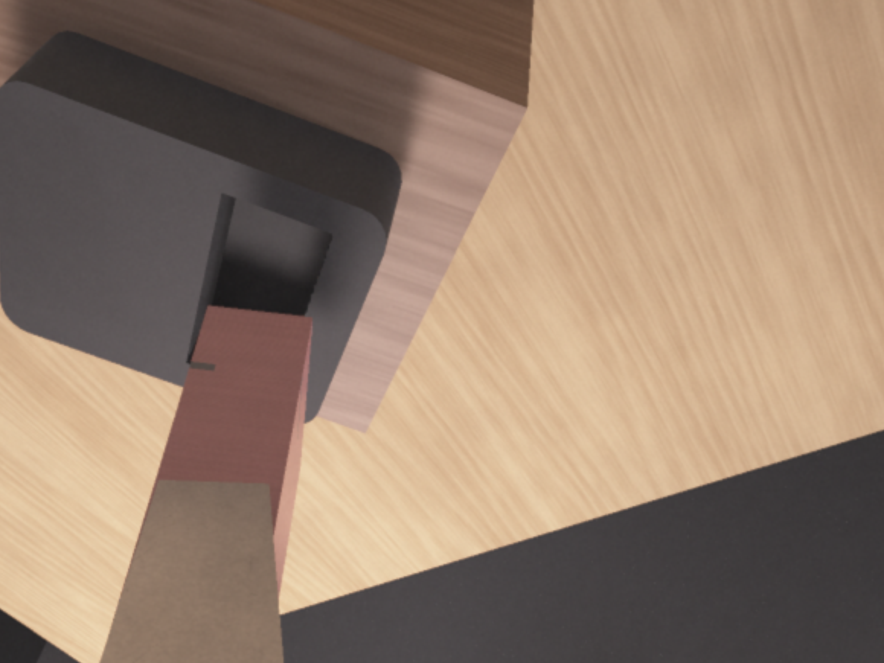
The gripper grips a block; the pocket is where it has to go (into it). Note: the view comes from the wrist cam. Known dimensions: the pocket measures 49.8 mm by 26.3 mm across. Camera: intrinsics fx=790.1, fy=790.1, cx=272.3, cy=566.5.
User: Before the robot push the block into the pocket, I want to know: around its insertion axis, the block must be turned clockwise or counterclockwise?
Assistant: Clockwise
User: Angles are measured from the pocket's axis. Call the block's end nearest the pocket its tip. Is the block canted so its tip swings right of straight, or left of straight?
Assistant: Left
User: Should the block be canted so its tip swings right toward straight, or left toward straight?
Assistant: Right
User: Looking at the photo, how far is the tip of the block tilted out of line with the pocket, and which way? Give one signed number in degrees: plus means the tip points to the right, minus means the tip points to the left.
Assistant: -5.0°
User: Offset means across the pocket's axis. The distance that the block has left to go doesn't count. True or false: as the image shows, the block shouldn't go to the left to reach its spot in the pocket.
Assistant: False
